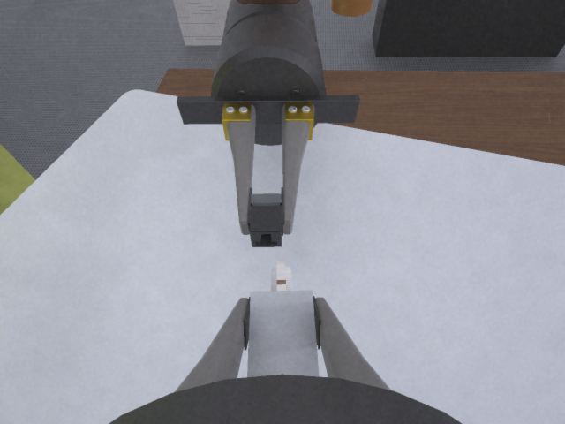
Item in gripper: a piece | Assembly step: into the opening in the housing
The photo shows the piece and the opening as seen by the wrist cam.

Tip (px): (281,265)
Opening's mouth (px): (266,239)
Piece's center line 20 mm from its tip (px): (281,308)
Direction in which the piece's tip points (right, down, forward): [-0.02, -0.82, 0.57]
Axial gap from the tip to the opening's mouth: 14 mm
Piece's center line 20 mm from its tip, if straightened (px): (281,308)
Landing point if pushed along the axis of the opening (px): (280,239)
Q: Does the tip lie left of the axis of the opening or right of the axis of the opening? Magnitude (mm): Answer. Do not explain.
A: 7 mm right
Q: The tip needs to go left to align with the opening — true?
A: Yes
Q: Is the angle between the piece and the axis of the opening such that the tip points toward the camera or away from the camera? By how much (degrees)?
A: 0.3° away
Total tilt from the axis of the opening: 0.6°
